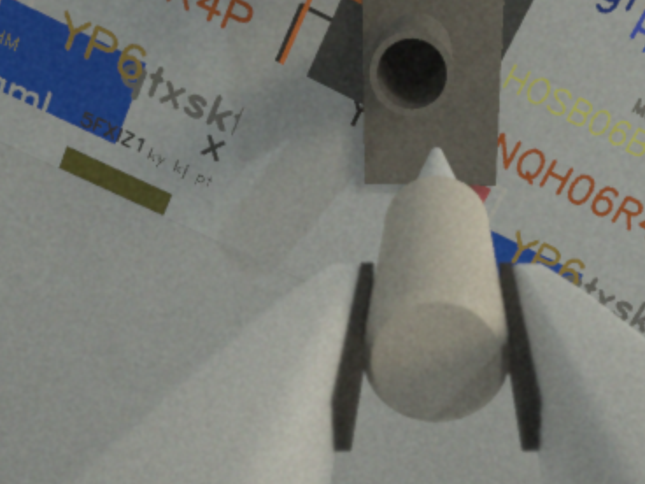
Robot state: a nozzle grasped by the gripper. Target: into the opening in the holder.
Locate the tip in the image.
(436, 153)
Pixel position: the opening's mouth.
(411, 74)
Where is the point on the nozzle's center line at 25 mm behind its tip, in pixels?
(436, 188)
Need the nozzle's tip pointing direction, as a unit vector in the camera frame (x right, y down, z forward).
[0.00, -0.36, 0.93]
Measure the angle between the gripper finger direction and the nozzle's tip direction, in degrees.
0
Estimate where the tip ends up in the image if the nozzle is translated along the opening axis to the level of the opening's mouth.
(436, 86)
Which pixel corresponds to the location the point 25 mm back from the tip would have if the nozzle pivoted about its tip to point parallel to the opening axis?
(436, 188)
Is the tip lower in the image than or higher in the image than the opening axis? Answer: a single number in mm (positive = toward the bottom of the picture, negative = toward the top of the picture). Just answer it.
+3.3
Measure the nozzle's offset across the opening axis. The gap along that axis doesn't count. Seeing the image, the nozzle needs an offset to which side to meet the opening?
The left
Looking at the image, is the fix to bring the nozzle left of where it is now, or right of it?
The fix is to bring it left.
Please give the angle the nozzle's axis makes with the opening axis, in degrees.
0
